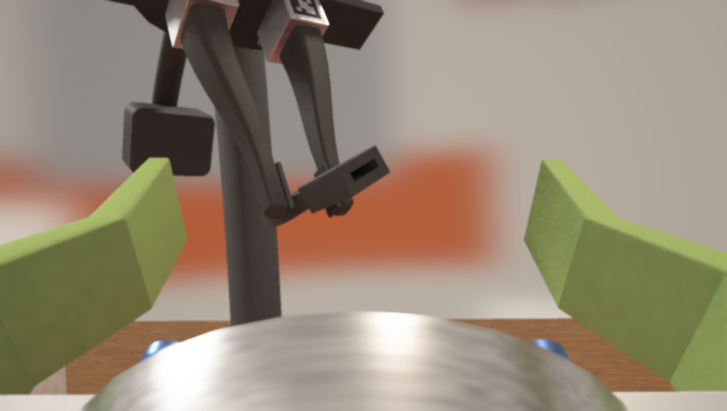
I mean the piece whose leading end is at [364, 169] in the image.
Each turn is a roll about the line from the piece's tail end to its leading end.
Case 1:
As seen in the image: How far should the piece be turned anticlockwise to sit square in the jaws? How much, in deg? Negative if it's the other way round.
-25.5
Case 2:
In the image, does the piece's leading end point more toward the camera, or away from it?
toward
